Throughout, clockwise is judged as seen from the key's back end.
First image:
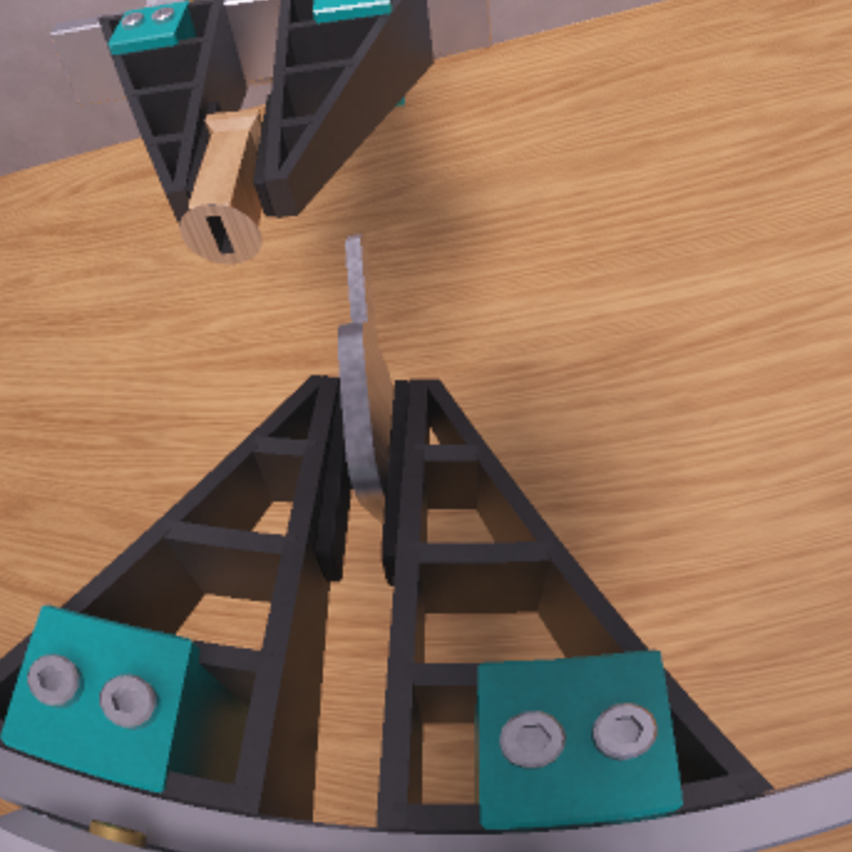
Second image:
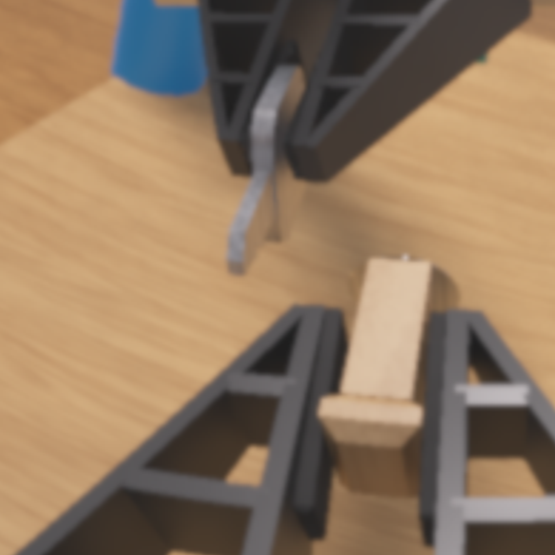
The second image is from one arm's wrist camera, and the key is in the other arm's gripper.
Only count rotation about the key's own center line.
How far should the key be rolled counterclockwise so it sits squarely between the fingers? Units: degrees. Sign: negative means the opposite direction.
-5
